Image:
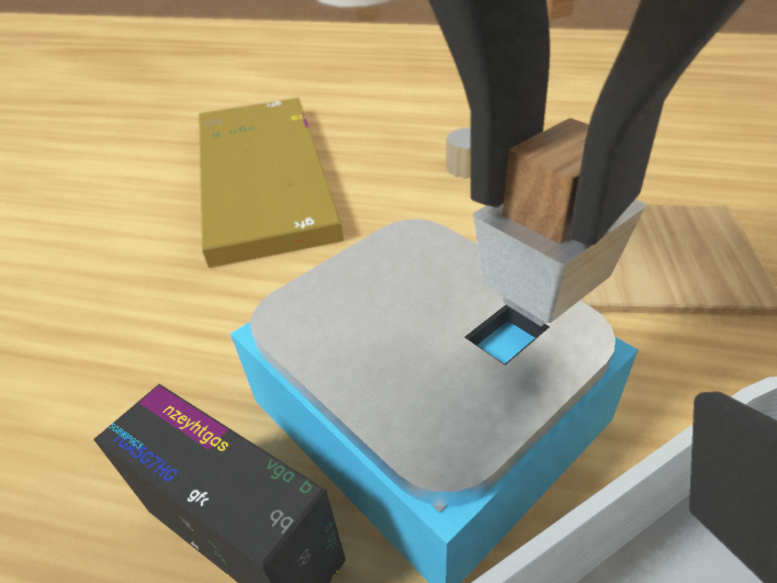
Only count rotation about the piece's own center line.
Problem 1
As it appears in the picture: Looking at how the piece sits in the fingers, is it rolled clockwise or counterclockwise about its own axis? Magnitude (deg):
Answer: clockwise, 8°
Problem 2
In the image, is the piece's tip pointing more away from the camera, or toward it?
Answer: away
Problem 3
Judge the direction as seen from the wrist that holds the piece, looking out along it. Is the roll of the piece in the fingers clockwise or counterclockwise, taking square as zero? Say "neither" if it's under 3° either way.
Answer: clockwise
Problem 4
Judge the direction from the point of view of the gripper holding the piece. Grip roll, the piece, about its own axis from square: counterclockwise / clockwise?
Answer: clockwise
